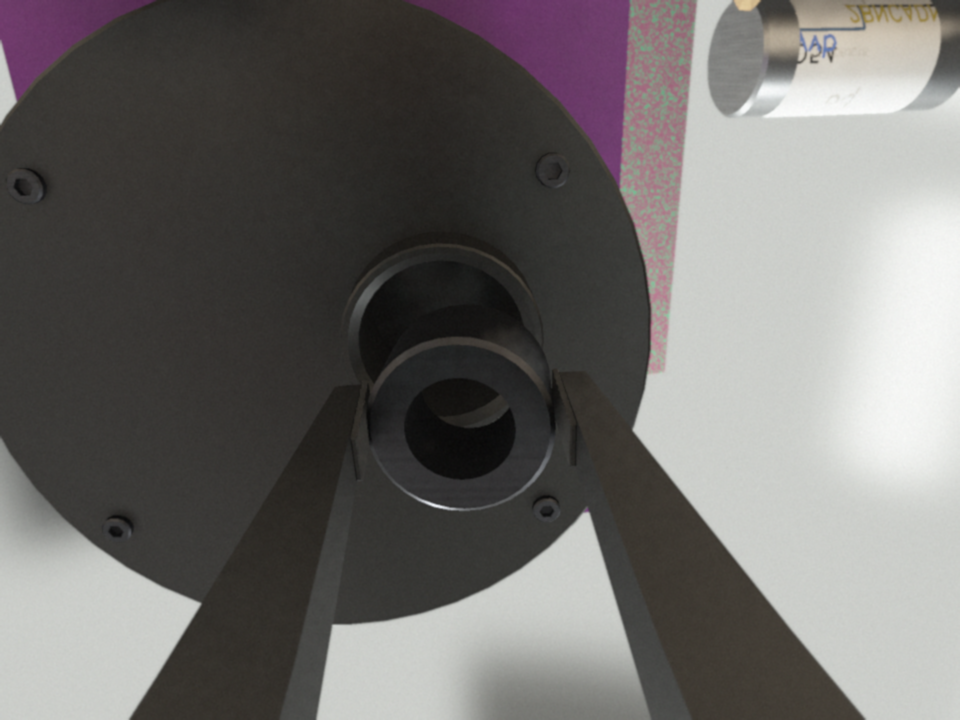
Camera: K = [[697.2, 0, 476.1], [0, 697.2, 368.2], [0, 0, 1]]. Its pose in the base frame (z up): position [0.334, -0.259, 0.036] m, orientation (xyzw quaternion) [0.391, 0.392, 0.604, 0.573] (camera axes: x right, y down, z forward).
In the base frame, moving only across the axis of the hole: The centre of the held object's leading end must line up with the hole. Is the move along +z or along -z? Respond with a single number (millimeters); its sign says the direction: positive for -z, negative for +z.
2.2
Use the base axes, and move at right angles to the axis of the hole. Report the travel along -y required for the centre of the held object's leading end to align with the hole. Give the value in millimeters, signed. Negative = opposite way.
3.8
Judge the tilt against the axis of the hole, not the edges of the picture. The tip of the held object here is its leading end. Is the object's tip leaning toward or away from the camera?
It's leaning away from the camera.
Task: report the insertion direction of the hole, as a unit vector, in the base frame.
[1.00, -0.01, 0.00]
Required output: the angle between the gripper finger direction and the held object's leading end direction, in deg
8
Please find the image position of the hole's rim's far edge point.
(446, 420)
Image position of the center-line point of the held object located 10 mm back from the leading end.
(463, 410)
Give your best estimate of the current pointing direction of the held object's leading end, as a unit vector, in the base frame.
[0.99, 0.09, 0.04]
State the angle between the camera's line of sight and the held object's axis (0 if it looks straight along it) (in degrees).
22
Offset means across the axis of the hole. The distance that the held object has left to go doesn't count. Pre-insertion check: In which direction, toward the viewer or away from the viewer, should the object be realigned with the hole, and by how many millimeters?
Toward the viewer, 2.2 mm
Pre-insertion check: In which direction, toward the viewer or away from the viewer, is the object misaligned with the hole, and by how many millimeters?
Away from the viewer, 2.2 mm
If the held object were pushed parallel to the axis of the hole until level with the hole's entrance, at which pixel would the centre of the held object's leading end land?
(465, 357)
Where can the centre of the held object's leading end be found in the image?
(468, 383)
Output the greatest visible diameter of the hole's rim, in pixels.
168
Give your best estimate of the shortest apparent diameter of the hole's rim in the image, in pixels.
157
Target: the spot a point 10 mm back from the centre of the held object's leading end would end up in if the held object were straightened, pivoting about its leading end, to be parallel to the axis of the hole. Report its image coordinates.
(470, 413)
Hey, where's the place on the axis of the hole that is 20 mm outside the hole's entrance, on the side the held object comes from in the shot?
(442, 397)
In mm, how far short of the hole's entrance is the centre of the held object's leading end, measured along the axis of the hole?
10.8 mm
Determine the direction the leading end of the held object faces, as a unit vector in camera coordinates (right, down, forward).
[0.06, -0.35, 0.94]
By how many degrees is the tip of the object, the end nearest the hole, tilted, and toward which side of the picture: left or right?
6° to the right
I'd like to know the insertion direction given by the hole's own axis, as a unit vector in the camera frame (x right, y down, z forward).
[-0.05, -0.39, 0.92]
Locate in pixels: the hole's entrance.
(442, 345)
